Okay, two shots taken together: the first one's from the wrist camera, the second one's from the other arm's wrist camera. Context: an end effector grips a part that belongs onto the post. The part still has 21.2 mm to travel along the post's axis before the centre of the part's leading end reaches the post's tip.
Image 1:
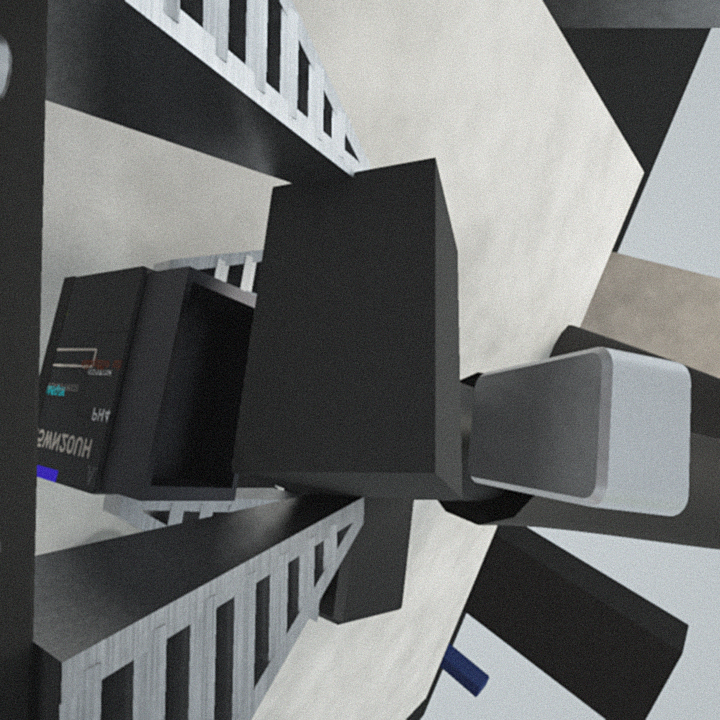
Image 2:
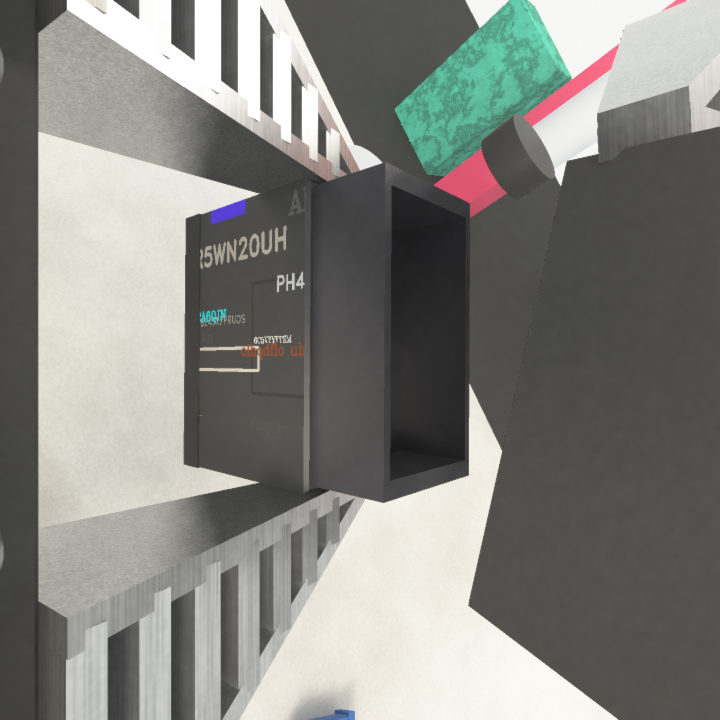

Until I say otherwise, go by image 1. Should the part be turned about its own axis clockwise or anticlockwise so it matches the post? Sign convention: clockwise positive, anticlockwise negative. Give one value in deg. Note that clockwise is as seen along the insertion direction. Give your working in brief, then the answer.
Across its leading end, its midline runs from (273, 485) to (302, 231)
Matched to the post, that would run from (282, 486) to (295, 222)
So it's rolled about 8° clockwise
Answer: -8

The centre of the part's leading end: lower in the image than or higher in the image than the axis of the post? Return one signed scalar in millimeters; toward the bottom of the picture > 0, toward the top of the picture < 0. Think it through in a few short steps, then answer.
Leading end at (289, 346), post at (213, 389)
Gap along the axis ≈ 21.2 mm
Pushed straight on, it lands at (212, 346)
Its miss has a component of 42.6 px toward the top of the picture
Scale that way ≈ 4.87 px/mm
Offset = 42.6 / 4.87 = 8.7 mm
Answer: -8.7

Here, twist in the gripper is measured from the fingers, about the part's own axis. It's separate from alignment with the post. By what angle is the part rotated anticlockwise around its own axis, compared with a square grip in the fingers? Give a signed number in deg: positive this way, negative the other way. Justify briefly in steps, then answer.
Across its leading end, its midline runs from (273, 485) to (302, 231)
Square in the fingers, that would run from (296, 483) to (282, 211)
So it's rolled about 21° clockwise
Answer: -21

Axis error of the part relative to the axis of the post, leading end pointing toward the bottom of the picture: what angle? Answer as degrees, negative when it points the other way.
+5

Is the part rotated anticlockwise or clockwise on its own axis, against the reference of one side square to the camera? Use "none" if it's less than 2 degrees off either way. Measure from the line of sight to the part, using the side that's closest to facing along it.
clockwise

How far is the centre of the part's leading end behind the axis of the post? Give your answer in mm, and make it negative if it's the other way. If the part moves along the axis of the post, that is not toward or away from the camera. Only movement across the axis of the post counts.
-0.6

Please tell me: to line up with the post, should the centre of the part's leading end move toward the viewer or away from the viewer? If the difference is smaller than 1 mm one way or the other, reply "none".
none

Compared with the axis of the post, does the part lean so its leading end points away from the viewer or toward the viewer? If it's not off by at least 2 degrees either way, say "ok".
toward

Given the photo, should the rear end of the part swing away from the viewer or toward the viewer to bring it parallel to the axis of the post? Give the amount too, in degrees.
17 degrees toward

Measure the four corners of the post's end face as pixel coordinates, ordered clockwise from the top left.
(189, 266), (269, 302), (234, 501), (140, 501)

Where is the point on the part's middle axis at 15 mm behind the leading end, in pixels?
(368, 340)

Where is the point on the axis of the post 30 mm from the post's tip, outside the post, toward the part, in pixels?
(327, 397)

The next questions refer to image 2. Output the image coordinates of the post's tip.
(431, 335)

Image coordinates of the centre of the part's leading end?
(586, 399)

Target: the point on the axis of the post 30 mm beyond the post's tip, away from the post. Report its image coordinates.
(664, 327)

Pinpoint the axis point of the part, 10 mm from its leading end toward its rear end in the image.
(670, 418)

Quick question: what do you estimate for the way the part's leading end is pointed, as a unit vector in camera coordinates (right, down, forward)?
[-0.53, -0.13, 0.84]

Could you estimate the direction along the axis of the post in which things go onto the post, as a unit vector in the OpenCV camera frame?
[-0.75, 0.00, 0.66]

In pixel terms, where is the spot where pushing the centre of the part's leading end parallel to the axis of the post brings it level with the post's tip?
(439, 392)
